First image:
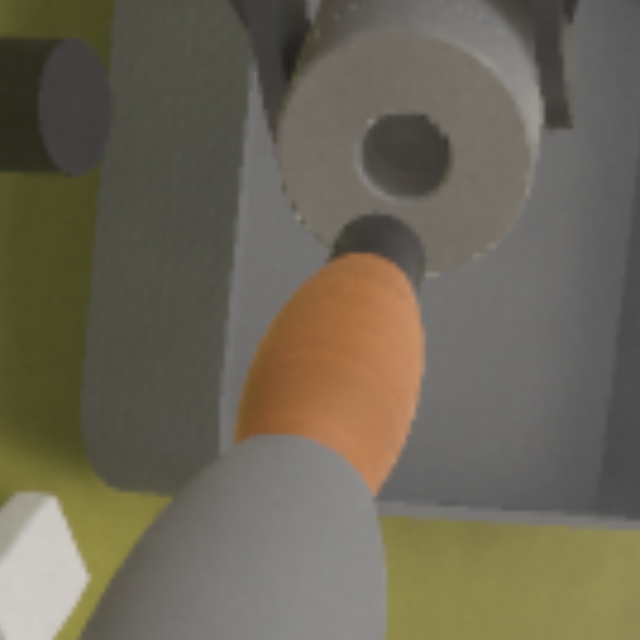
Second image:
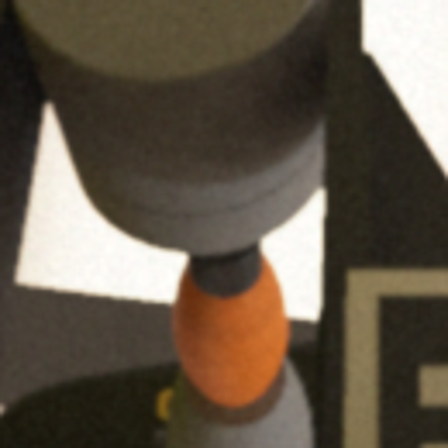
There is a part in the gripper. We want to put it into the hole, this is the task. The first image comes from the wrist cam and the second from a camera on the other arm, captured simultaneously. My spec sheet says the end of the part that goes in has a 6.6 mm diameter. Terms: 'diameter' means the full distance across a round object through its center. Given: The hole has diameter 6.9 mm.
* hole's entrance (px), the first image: (404, 158)
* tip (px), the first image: (380, 255)
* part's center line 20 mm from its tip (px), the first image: (329, 398)
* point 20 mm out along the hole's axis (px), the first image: (373, 278)
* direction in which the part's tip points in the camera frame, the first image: [0.14, -0.64, 0.75]
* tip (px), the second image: (223, 230)
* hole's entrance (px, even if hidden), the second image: (205, 135)
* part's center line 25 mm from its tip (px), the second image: (232, 346)
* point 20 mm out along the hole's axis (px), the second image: (226, 251)
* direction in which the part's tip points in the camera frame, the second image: [0.05, -0.57, -0.82]
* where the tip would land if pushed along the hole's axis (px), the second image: (205, 134)
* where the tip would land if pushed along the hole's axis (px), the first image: (404, 159)
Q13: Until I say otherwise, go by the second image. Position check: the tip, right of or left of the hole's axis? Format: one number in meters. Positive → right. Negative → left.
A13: 0.0000
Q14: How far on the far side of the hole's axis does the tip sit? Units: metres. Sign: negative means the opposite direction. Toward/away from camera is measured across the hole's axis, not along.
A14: 0.0001
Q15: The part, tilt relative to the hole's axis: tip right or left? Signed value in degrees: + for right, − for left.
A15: 3
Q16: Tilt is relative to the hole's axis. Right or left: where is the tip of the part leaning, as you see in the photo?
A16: right
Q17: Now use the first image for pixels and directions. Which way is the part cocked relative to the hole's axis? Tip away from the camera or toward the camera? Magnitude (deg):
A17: 1° toward
